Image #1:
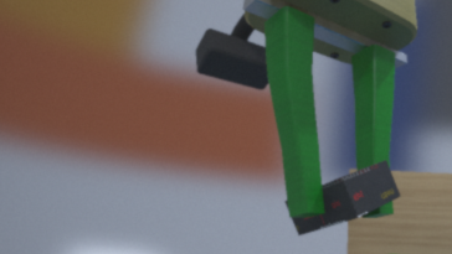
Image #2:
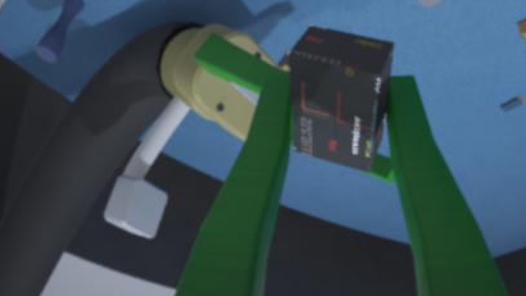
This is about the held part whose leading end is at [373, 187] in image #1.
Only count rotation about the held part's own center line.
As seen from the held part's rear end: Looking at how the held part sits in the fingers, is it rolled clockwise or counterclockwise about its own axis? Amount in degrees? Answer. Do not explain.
20° clockwise

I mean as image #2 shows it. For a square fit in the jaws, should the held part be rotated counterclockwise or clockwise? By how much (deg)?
20° counterclockwise

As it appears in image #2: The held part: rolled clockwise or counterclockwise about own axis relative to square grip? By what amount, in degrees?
20° clockwise
